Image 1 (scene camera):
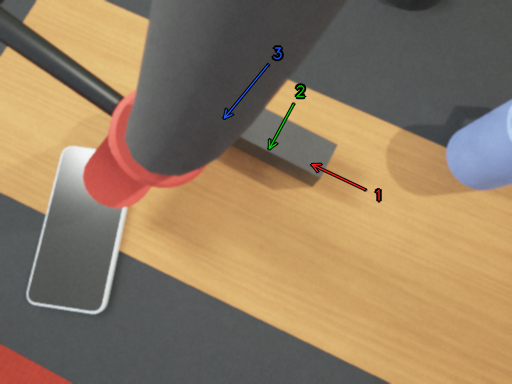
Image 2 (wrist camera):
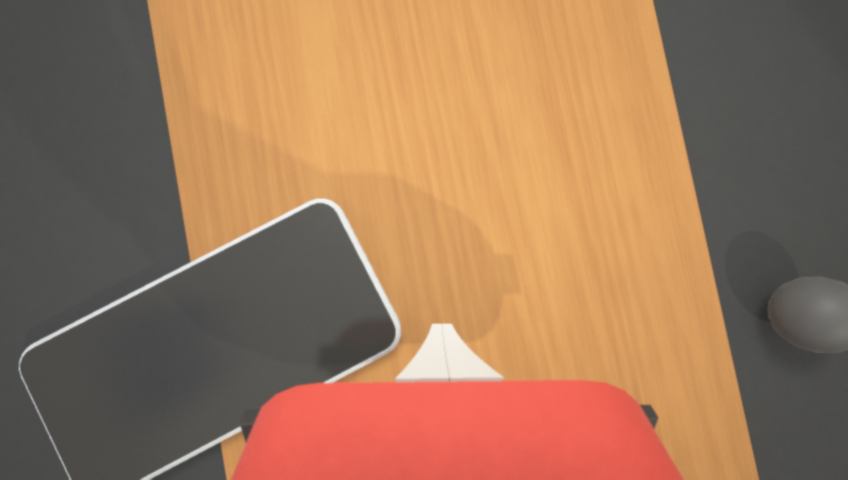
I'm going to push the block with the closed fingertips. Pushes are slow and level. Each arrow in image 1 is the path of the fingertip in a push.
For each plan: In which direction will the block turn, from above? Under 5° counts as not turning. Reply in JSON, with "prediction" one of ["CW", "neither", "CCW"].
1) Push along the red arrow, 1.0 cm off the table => {"prediction": "neither"}
